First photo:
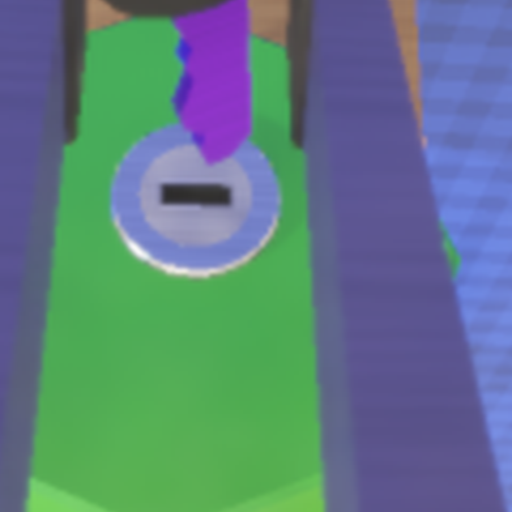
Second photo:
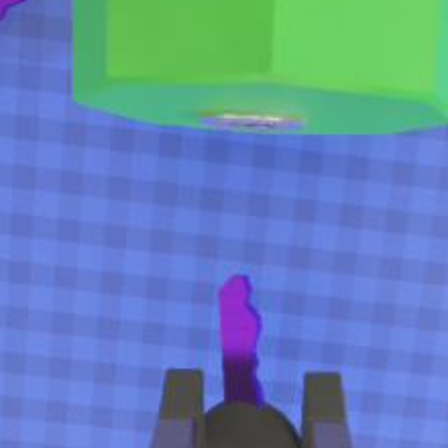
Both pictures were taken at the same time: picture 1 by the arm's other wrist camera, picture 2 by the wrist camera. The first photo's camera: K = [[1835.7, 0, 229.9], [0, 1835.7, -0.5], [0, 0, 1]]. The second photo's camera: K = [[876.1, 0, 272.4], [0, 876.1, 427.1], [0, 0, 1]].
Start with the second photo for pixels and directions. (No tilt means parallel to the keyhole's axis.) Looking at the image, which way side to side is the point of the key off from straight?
Left
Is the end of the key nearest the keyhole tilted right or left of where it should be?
left
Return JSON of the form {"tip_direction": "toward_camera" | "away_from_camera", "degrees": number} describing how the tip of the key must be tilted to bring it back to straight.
{"tip_direction": "away_from_camera", "degrees": 9}
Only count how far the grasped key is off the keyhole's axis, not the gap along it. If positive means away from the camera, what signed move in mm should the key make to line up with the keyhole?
+9.9 mm
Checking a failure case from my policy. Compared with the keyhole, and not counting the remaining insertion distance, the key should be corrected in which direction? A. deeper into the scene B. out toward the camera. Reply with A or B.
A
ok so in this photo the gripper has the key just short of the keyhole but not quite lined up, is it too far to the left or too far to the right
too far to the left
